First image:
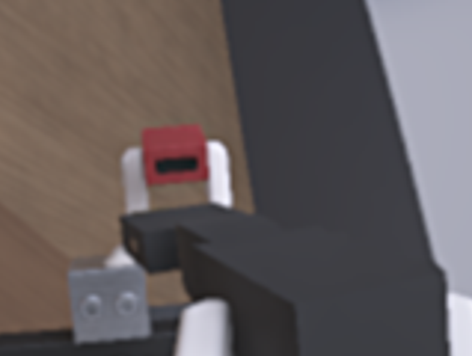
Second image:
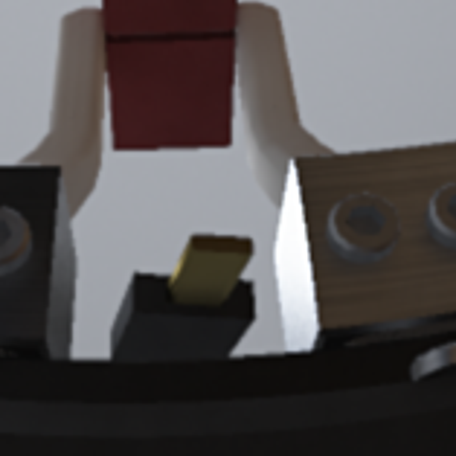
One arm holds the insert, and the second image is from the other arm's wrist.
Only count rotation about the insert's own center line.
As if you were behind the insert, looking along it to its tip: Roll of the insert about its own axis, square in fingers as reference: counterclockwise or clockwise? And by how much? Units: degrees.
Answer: 4° counterclockwise
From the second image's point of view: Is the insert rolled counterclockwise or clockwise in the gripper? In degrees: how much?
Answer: 4° clockwise
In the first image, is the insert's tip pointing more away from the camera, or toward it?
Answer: Away
